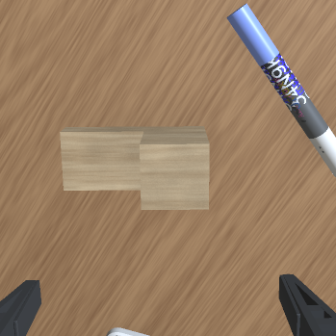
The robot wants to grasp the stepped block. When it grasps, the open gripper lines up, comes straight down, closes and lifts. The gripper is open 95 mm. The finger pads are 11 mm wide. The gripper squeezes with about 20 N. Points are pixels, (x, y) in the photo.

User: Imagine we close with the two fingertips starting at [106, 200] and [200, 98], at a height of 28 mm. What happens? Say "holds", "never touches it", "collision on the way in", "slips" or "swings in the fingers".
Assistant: slips
